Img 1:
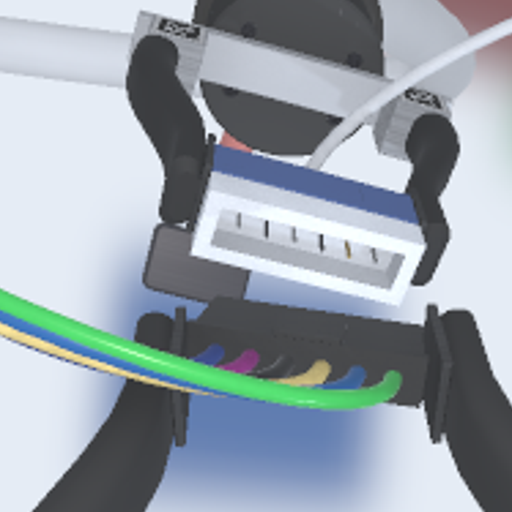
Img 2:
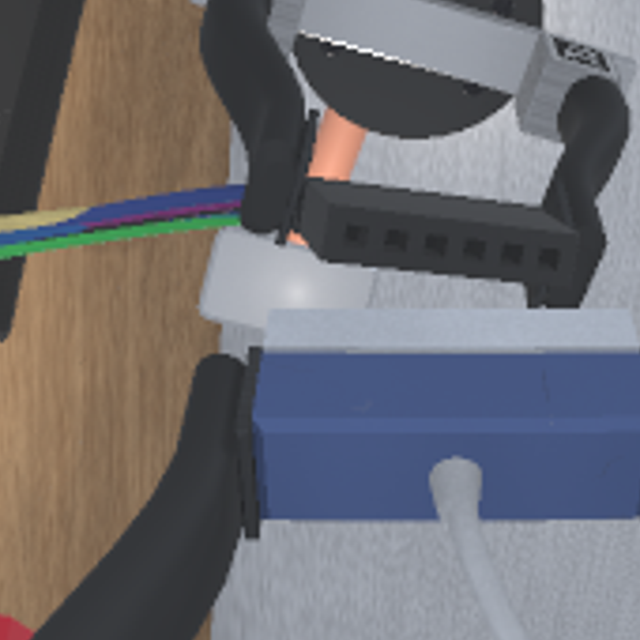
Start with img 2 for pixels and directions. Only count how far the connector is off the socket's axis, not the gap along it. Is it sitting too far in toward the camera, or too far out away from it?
Too far in toward the camera
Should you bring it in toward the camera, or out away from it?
Out away from it
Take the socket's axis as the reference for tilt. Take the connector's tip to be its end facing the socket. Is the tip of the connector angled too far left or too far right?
Too far right
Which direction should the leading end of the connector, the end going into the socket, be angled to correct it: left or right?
left
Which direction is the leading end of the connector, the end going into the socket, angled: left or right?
right
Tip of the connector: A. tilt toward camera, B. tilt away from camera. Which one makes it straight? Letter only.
B
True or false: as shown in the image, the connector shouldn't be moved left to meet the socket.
False
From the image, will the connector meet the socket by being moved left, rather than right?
Yes
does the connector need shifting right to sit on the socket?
no
